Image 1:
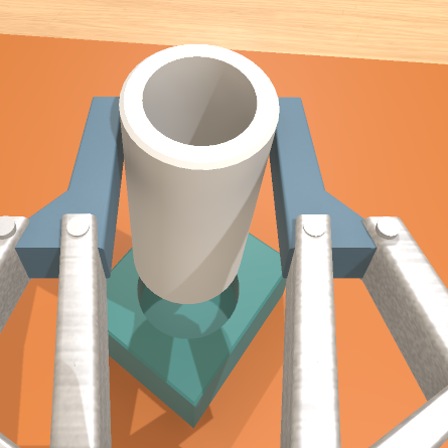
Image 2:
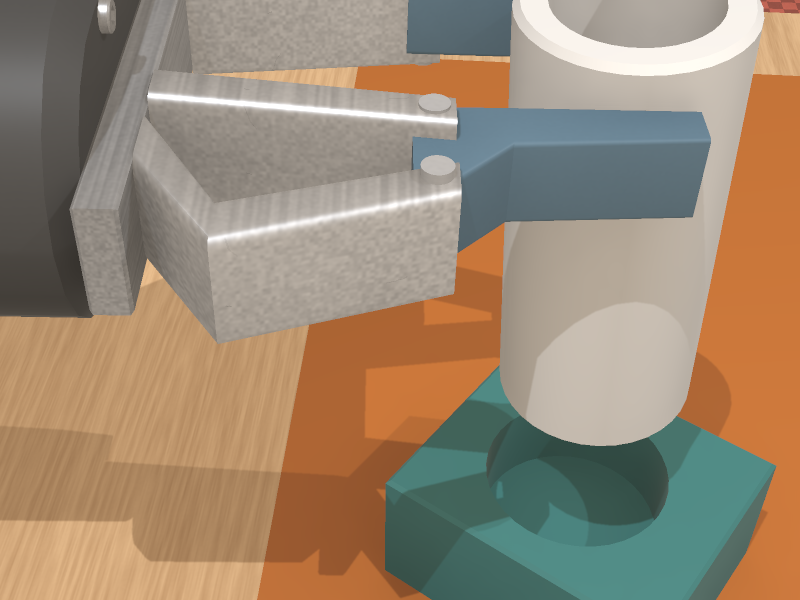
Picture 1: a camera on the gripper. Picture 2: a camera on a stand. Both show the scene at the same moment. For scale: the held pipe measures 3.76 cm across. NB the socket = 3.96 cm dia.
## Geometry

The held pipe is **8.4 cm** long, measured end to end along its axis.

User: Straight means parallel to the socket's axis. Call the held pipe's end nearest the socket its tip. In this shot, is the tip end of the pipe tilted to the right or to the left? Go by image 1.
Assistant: It's tilted to the left.
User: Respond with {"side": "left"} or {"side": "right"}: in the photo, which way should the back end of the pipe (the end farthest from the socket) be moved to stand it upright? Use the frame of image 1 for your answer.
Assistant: {"side": "left"}
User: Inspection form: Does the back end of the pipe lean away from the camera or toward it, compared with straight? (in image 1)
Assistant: The back end leans 3° toward the camera.
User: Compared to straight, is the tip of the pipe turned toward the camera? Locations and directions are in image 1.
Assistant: No
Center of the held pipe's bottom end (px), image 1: (187, 249)
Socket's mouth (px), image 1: (188, 286)
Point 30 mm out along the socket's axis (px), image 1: (188, 250)
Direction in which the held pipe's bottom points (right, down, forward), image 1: [-0.06, 0.63, 0.77]
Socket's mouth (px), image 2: (576, 471)
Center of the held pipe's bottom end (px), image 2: (593, 372)
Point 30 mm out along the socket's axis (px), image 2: (593, 375)
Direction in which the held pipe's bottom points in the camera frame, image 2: [0.04, 0.71, 0.70]
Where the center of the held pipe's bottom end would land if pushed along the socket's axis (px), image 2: (576, 470)
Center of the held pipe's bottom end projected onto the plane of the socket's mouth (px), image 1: (187, 286)
